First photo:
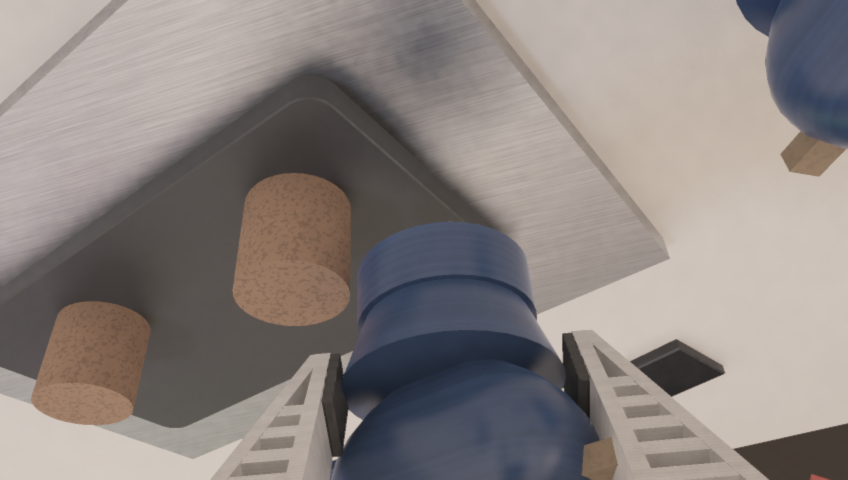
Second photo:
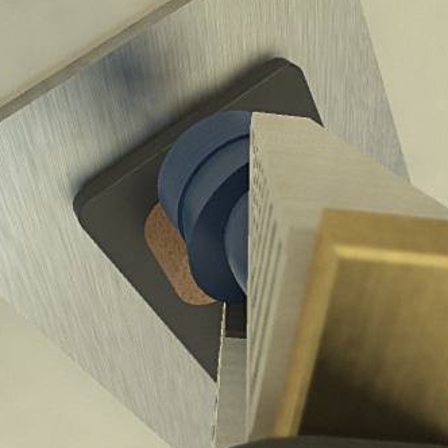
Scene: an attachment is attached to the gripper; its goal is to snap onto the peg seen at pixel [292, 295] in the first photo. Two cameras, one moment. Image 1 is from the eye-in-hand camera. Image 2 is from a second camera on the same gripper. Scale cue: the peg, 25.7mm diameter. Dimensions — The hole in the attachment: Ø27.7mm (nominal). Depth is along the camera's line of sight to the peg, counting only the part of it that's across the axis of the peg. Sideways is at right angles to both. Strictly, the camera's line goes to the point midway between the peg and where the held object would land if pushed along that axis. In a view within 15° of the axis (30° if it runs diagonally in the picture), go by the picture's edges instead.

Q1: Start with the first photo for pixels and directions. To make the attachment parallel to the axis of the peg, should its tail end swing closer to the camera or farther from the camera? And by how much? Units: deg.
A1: 0.2 deg closer

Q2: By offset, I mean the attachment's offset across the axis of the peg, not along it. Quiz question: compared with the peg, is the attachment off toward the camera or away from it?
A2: Toward it

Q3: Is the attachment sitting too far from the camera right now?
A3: No
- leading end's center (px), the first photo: (443, 275)
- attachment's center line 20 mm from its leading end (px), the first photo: (450, 356)
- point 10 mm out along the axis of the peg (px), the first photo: (289, 333)
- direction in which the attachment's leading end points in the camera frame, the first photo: [-0.05, -0.78, 0.62]
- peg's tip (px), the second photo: (214, 269)
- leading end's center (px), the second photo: (221, 172)
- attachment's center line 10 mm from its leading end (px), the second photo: (238, 191)
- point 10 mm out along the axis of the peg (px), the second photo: (230, 291)
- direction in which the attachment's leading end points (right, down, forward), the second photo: [-0.48, -0.41, 0.78]
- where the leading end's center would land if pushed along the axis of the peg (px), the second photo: (220, 171)
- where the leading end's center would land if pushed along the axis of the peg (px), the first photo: (442, 274)
